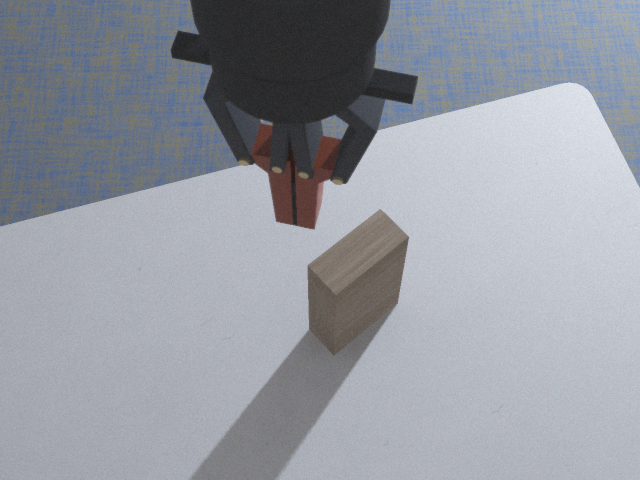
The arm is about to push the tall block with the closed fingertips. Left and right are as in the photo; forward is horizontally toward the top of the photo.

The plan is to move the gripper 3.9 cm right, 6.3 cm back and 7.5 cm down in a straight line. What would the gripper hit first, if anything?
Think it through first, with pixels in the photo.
Path of the gripper's tip: (299, 211) to (375, 385)
Height above the table: 15.0 cm to 7.5 cm
Nothing is in the way.
Answer: Nothing
